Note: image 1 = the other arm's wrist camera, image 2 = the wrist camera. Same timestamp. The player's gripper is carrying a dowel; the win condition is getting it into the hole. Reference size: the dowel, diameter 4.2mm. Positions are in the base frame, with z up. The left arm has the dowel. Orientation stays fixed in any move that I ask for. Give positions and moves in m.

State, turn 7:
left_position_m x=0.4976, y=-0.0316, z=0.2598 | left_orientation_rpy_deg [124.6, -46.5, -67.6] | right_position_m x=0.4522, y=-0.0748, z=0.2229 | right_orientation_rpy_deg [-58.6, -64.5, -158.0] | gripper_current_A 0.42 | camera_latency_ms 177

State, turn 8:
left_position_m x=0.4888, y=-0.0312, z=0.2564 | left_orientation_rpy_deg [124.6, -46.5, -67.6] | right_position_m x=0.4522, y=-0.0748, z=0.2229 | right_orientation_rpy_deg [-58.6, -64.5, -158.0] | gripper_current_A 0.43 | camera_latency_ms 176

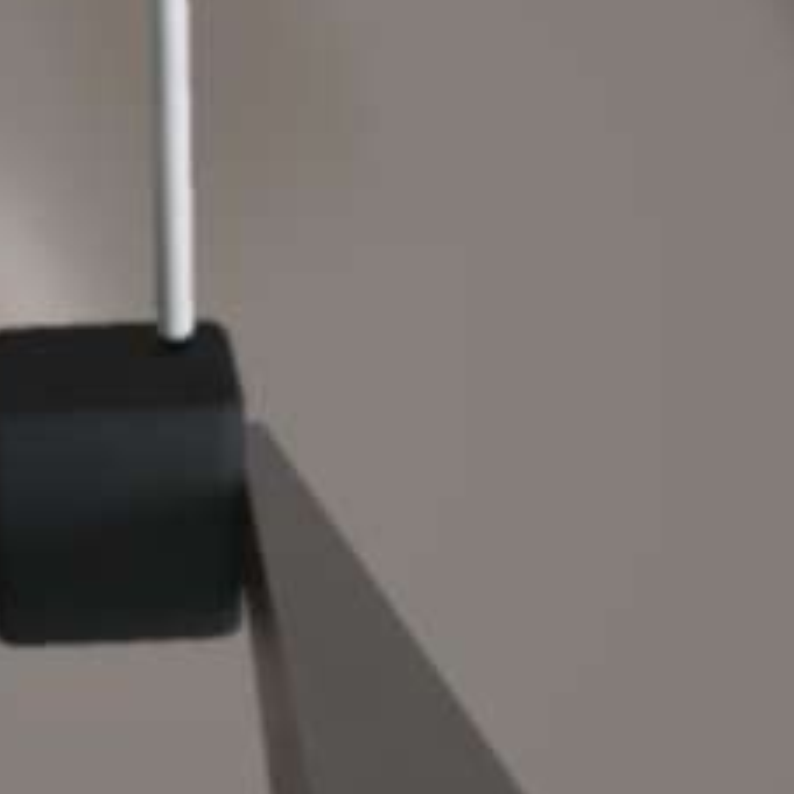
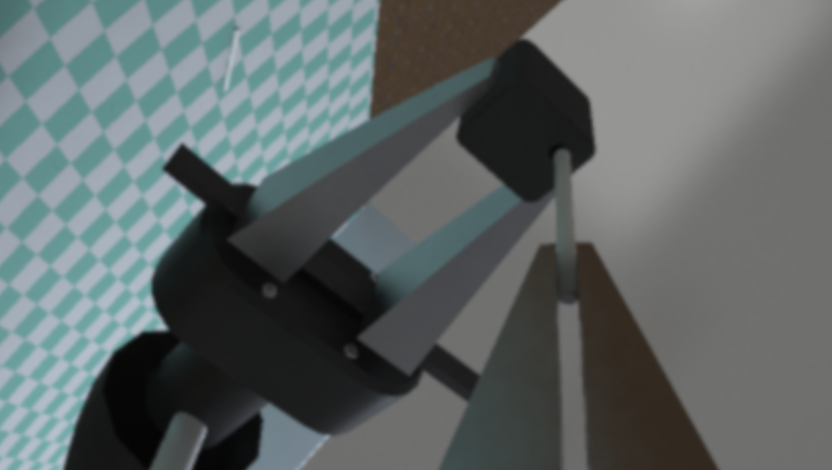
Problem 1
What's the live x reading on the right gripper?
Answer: 0.4522 m
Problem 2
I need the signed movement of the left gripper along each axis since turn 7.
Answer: x=-0.0088, y=0.0004, z=-0.0034
